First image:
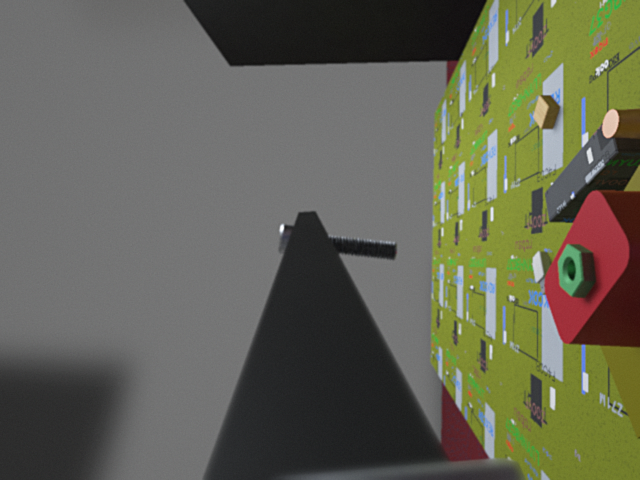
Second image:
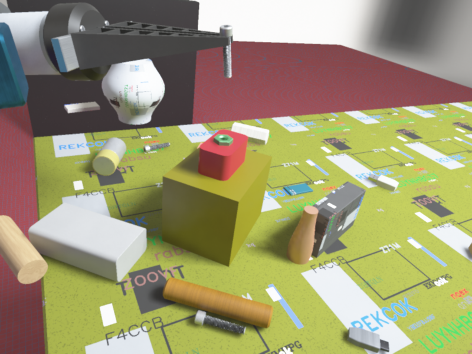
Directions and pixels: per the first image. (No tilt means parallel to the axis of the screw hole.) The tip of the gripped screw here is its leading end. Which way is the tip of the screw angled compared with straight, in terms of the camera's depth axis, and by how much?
Away from the camera, 11.1°

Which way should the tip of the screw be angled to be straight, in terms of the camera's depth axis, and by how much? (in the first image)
Toward the camera, 11.1°

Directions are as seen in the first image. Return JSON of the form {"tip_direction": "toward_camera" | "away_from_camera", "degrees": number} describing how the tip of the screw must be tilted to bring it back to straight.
{"tip_direction": "toward_camera", "degrees": 11.1}

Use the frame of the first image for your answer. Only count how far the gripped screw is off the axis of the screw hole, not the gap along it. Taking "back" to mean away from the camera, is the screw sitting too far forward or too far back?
too far forward

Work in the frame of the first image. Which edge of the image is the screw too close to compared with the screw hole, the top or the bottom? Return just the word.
top

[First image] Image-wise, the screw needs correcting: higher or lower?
Lower

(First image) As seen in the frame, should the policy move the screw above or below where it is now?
Below

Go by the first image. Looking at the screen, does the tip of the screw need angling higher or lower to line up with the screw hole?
Higher
